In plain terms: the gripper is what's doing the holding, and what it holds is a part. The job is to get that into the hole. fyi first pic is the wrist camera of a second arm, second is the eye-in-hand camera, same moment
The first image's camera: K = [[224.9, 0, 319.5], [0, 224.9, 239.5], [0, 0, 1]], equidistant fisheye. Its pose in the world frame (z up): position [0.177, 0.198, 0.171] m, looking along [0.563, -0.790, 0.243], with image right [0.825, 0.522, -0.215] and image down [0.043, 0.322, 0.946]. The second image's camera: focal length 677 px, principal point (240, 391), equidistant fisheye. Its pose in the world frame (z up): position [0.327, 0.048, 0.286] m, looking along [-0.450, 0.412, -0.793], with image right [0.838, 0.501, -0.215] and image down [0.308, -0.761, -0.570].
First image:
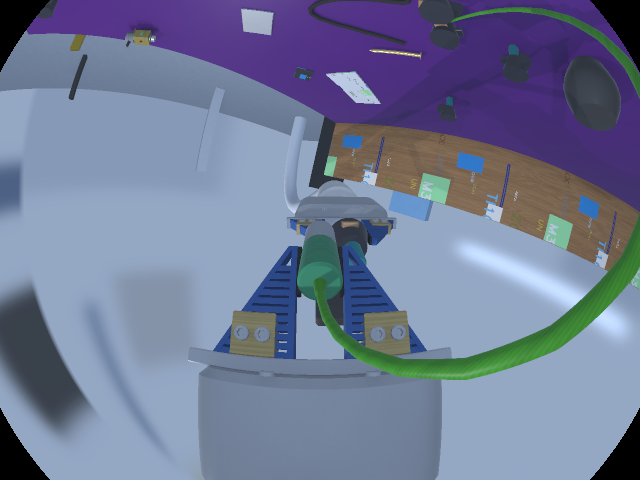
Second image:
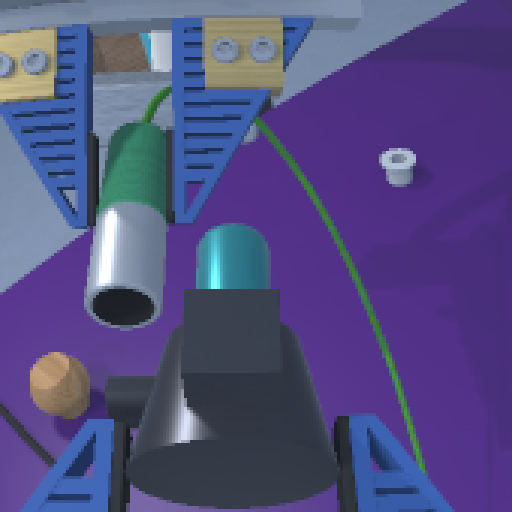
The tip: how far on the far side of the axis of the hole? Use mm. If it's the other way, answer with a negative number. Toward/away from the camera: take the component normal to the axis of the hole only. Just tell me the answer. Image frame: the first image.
24.1
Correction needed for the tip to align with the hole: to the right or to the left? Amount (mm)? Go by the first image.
Left, 16.8 mm
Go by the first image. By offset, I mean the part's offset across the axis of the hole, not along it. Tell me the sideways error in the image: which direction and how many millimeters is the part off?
Right, 16.8 mm
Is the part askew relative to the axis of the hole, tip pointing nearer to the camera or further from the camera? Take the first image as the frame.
Further
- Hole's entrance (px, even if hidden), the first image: (319, 233)
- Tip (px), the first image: (357, 265)
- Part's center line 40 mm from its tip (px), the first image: (348, 237)
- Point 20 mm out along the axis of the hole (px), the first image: (319, 223)
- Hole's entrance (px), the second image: (123, 307)
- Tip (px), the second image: (233, 243)
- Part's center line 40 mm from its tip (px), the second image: (232, 468)
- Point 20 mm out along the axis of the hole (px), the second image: (115, 396)
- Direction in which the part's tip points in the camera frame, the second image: [-0.01, -0.90, 0.44]
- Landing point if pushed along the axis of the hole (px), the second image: (232, 234)
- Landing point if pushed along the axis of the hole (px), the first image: (357, 266)
